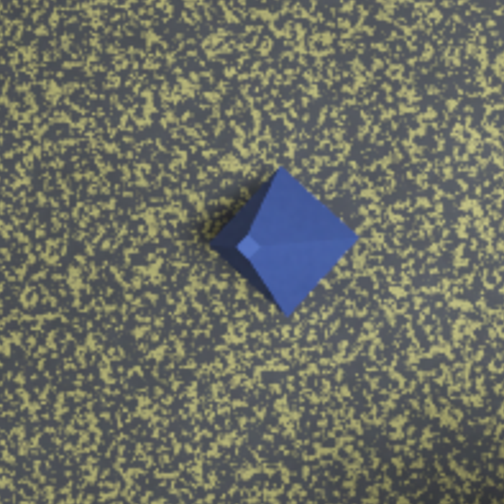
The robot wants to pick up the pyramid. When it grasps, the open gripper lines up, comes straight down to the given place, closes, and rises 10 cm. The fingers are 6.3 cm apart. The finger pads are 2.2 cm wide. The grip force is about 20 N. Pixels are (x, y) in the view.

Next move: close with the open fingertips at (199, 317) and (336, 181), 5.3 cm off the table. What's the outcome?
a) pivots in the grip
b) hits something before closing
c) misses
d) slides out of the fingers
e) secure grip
e
